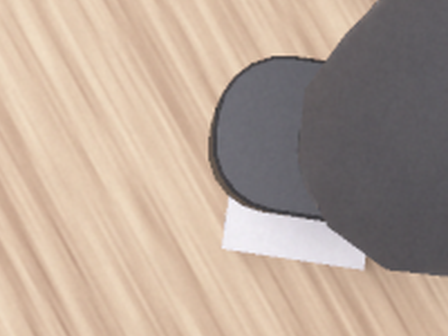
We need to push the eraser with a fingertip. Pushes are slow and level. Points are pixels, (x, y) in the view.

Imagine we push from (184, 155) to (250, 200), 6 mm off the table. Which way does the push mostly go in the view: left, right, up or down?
right

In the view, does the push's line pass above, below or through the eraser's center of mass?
Through it

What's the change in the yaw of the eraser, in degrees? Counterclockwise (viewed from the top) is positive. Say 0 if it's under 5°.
0
